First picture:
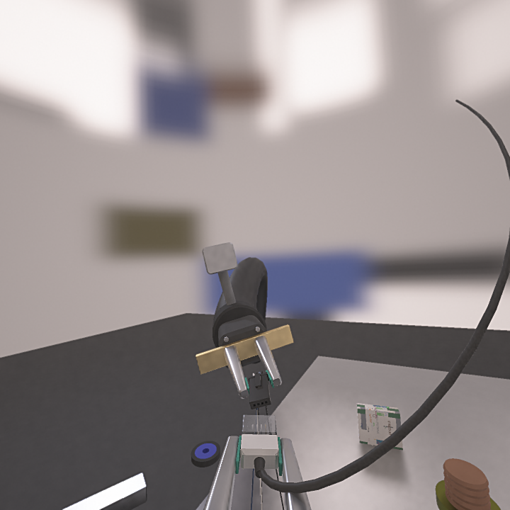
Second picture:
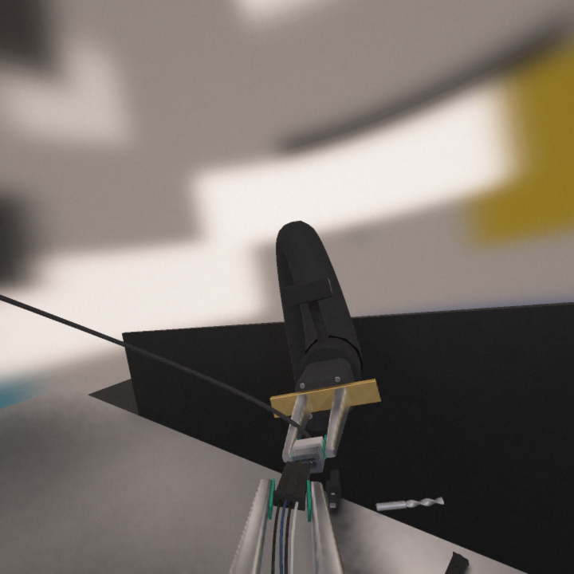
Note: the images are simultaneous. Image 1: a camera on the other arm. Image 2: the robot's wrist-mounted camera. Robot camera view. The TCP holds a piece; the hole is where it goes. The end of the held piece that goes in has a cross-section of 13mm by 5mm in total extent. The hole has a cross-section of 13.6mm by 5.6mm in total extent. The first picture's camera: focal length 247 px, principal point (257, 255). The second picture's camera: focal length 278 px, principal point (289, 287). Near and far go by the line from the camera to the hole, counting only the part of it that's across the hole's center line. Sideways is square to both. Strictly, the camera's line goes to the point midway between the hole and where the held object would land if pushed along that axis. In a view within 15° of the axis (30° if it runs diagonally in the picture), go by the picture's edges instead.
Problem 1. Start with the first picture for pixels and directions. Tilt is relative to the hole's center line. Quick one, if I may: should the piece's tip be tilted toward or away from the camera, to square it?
Away
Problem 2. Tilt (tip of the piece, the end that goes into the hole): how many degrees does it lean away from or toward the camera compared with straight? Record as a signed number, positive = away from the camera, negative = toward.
-2°
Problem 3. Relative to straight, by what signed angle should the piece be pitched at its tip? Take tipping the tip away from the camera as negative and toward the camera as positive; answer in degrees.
-2°
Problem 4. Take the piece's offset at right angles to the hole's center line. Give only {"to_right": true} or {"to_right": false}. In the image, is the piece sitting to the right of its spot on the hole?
{"to_right": true}
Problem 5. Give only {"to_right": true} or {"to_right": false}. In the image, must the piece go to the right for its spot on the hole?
{"to_right": false}
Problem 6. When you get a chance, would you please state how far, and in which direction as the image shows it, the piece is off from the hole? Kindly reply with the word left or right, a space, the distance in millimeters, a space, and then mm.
right 1.0 mm
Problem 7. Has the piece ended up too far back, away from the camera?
No
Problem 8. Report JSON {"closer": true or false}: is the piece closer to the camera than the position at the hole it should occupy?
{"closer": true}
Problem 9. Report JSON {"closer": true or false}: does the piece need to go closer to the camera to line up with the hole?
{"closer": false}
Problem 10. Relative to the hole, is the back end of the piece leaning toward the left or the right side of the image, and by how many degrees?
Toward the left side, 2 degrees
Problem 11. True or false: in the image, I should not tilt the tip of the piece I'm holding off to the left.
False
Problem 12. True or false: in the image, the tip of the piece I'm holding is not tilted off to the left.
True
